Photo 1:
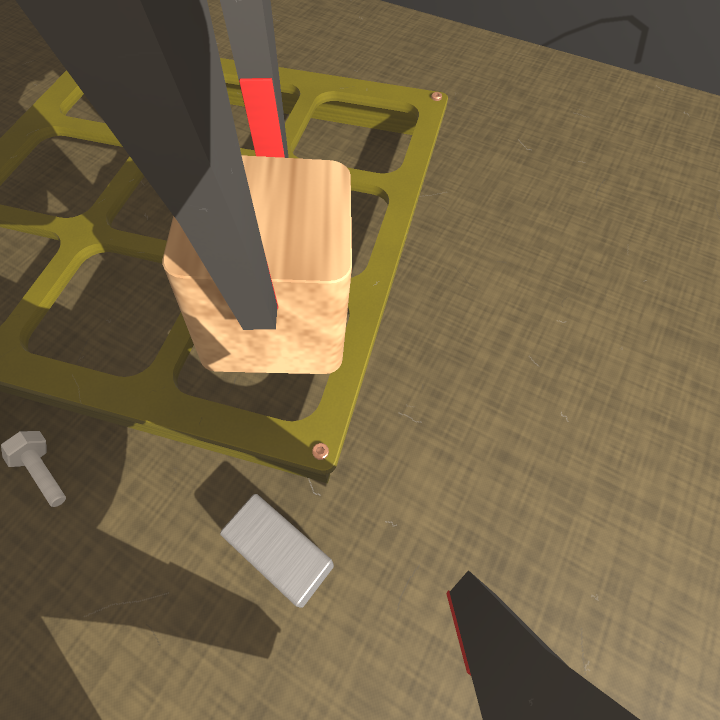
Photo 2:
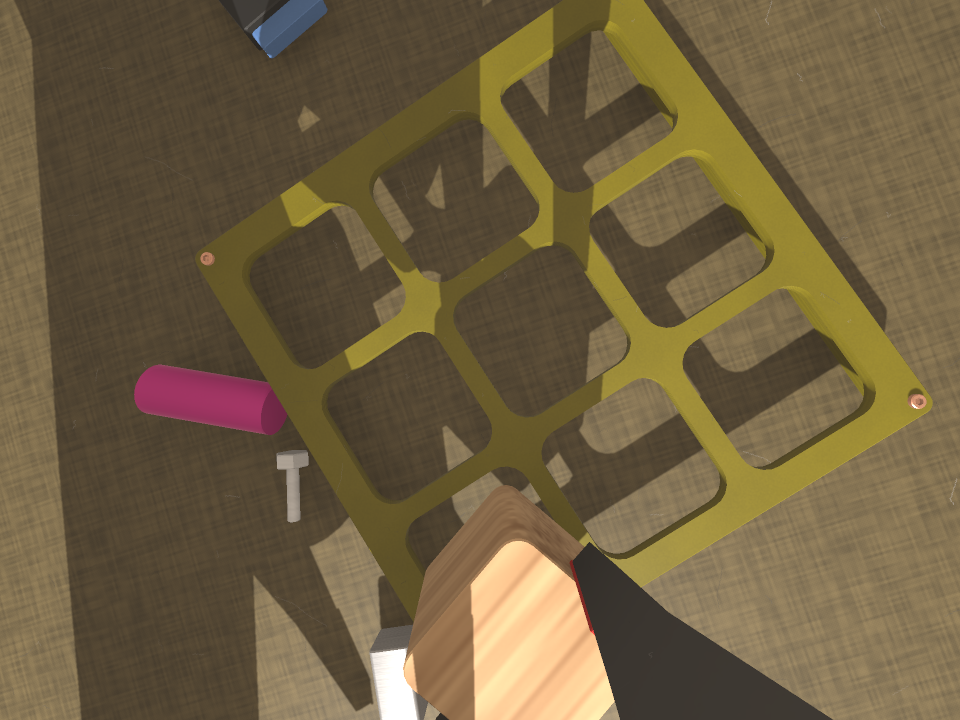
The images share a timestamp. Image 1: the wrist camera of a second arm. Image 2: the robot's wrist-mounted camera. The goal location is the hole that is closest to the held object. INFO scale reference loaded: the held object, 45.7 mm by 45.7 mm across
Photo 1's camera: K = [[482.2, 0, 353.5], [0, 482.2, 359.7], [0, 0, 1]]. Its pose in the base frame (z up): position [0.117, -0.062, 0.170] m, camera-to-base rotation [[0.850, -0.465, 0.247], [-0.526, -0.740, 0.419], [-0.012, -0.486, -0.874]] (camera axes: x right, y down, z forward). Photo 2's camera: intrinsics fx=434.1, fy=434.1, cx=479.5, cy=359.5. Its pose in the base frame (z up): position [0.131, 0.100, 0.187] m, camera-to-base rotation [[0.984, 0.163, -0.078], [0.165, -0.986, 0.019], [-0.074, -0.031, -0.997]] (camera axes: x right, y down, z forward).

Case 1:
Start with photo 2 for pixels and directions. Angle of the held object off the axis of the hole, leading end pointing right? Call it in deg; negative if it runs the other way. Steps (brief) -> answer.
Leading end at (510, 570)
30 mm back along its center line: (519, 623)
If it were straight, that would be at (510, 619)
The difference has a component of 9.3 px right
At about 3.63 px/mm, that's 9.3 / 3.63 = 2.6 mm
Its back end leans asin(2.6 / 30) = 5° that way, so its leading end points left
Answer: -5
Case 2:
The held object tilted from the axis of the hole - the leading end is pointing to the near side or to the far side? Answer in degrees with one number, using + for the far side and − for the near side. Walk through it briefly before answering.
If it were straight, the held object would be seen about 24° from end-on
It's seen about 26° from end-on
Its back end leans 26 - 24 = 2° to the far side, so its leading end points to the near side
Answer: -2
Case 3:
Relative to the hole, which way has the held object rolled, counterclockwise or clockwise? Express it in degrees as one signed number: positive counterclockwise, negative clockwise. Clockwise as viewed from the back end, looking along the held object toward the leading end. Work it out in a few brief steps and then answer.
Across its leading end, its midline runs from (468, 621) to (553, 520)
Matched to the hole, that would run from (455, 606) to (566, 534)
So it's rolled about 17° counterclockwise
Answer: +17
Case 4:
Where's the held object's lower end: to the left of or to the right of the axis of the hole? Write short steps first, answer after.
Leading end at (510, 570), hole at (492, 555)
Gap along the axis ≈ 10.5 mm
Pushed straight in, it lands at (510, 557)
Its miss has a component of 18.4 px right
Scale that way ≈ 2.7 px/mm
Offset = 18.4 / 2.7 = 6.8 mm
Answer: right
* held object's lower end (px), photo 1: (275, 315)
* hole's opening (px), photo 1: (264, 341)
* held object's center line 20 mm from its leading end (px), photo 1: (271, 276)
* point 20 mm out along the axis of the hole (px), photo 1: (253, 309)
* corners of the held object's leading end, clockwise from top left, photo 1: (216, 262), (342, 267), (342, 375), (197, 371)
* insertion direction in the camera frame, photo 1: [0.01, 0.49, 0.87]
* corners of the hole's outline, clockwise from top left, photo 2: (395, 531), (513, 456), (593, 580), (471, 655)
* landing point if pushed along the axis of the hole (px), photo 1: (280, 331)
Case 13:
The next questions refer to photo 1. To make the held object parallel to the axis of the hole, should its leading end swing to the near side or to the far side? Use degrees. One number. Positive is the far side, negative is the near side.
0
